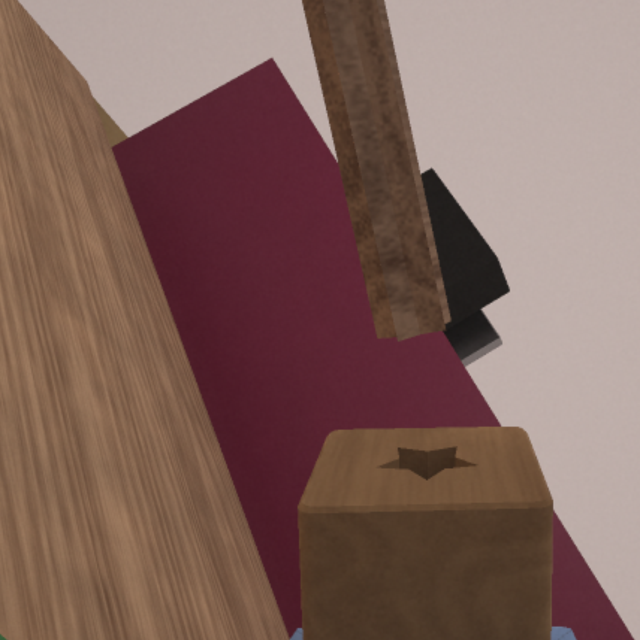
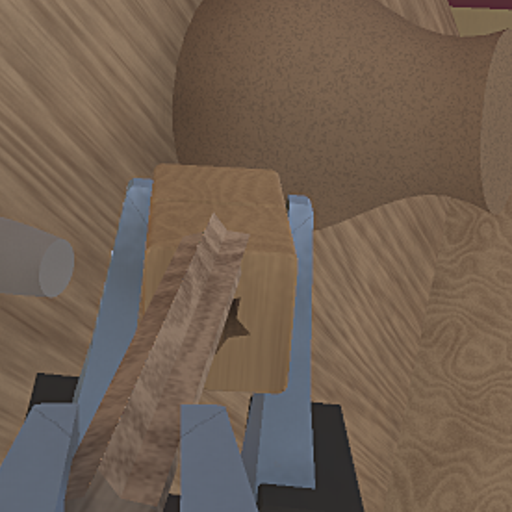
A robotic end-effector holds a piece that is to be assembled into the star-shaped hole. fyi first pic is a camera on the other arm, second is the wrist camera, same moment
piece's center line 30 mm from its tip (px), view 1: (358, 60)
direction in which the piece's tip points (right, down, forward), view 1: [0.20, 0.97, 0.15]
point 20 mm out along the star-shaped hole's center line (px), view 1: (424, 249)
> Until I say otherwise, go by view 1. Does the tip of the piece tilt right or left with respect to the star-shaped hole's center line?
right
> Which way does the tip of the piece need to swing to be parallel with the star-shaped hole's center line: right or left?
left
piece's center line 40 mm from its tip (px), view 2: (140, 435)
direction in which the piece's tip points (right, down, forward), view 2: [0.21, -0.19, 0.96]
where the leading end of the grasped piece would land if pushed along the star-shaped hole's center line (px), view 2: (215, 214)
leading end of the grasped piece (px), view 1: (416, 331)
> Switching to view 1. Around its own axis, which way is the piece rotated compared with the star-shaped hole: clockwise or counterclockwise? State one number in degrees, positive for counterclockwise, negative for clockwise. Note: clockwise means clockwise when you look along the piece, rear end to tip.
-25
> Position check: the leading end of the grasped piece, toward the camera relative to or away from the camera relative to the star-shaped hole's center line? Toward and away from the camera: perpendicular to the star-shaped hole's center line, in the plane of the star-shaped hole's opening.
away
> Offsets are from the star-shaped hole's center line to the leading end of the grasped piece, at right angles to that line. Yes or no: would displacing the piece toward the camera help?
Yes
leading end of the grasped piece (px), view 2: (217, 245)
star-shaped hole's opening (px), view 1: (427, 460)
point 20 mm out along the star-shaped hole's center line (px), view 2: (221, 408)
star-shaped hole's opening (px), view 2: (217, 322)
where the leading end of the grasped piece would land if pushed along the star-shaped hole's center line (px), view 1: (417, 413)
